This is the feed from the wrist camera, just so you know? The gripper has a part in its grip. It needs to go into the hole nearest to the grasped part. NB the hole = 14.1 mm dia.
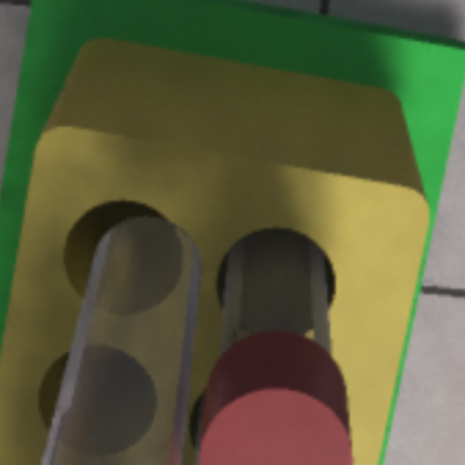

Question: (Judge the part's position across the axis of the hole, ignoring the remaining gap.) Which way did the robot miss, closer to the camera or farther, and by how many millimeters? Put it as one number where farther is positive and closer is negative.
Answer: -5 mm

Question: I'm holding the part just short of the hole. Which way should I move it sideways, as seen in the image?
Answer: Left.

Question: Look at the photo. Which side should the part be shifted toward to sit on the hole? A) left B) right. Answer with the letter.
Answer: A

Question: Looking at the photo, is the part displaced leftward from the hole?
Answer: No

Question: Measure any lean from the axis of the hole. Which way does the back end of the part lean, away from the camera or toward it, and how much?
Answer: Away from the camera, 3.1 degrees.
